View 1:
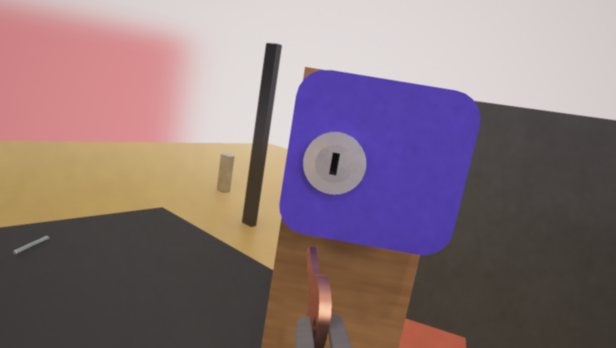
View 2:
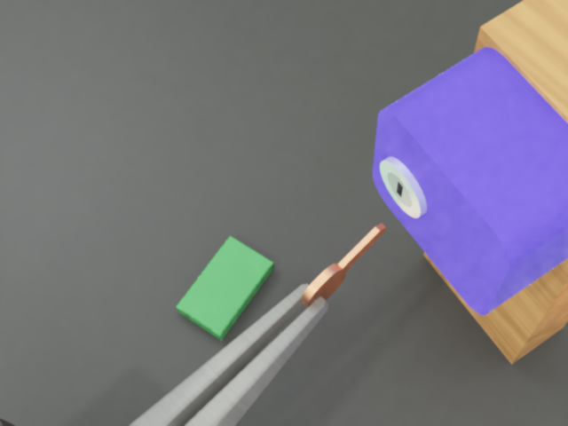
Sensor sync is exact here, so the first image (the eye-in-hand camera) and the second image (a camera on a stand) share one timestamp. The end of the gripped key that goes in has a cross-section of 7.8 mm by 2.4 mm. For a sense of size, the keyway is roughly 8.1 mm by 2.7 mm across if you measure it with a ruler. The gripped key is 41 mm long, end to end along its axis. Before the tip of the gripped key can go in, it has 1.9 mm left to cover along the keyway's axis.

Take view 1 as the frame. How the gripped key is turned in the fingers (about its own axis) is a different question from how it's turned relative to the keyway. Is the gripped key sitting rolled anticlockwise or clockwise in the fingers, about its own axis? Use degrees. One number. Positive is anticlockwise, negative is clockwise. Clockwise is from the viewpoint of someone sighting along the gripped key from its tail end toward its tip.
-13

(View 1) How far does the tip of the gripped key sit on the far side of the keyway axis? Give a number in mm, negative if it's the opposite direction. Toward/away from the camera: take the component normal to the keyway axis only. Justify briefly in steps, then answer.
View 1: tip at (310,251), keyway at (334,163)
View 2: tip at (384,226), keyway at (399,189)
Let g be the gap along the axis, d the offset away from view 1's camera, and s the offset to the right in view 1
s ≈ -4.7 mm
In view 1 it looks 32.6 mm out along the axis: 0.17 g + 0.98 d + 0.1 s = 32.6
In view 2 it looks 12.2 mm out along the axis: 0.95 g + 0.29 d - 0.12 s = 12.2
Solving: g = 2.1 mm, d = 33.4 mm
Final answer: +33.4

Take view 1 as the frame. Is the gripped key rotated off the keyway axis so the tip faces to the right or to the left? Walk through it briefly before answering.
Tip at (310,251)
30 mm back along its center line: (317,306)
If it were straight, that would be at (303,290)
The difference has a component of 16.1 px to the right
At about 3.36 px/mm, that's 16.1 / 3.36 = 4.8 mm
Its tail end leans asin(4.8 / 30) = 9° that way, so its tip points to the left
Final answer: left

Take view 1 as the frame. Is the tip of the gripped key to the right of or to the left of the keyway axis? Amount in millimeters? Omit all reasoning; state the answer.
left, 4.7 mm

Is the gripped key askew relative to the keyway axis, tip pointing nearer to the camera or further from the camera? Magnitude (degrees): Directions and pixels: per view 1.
nearer, 10°
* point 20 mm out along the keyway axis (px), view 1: (334,174)
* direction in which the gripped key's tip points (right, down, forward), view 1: [-0.07, -0.37, 0.93]
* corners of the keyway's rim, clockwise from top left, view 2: (398,181), (403,187), (401,197), (396,191)
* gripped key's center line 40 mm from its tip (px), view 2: (307,303)
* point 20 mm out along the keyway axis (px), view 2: (351,220)
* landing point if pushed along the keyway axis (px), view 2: (388,223)
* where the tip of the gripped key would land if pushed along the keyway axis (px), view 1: (310,249)
